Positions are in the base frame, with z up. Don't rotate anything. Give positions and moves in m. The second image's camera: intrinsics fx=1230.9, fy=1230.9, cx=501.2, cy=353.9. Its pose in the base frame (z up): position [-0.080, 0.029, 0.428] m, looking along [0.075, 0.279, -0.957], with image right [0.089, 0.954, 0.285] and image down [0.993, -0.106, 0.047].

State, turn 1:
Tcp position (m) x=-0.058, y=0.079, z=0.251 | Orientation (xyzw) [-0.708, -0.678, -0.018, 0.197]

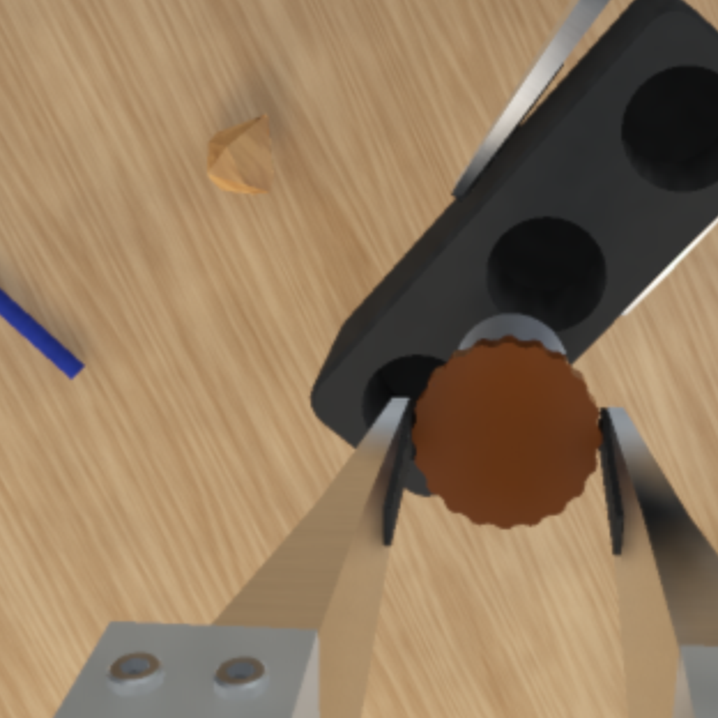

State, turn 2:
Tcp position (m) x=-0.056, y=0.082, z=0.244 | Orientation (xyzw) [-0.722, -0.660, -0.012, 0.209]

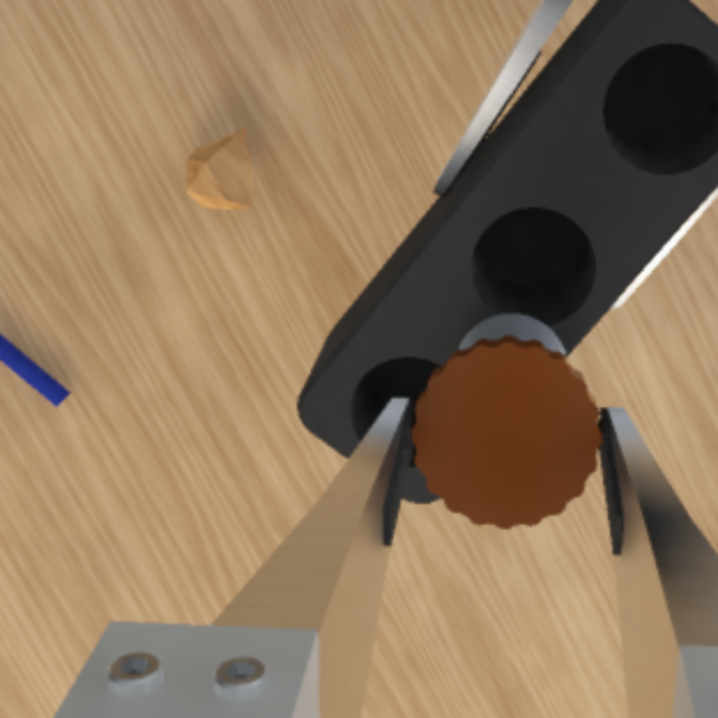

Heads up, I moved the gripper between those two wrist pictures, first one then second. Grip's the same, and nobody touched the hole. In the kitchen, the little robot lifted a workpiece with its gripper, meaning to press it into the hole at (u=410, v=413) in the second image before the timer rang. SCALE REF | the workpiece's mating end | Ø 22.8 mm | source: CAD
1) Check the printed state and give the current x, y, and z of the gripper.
x=-0.056, y=0.082, z=0.244
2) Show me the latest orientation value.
[-0.722, -0.660, -0.012, 0.209]
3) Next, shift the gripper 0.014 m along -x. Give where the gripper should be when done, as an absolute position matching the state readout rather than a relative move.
x=-0.070, y=0.082, z=0.244
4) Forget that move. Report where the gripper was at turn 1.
x=-0.058, y=0.079, z=0.251
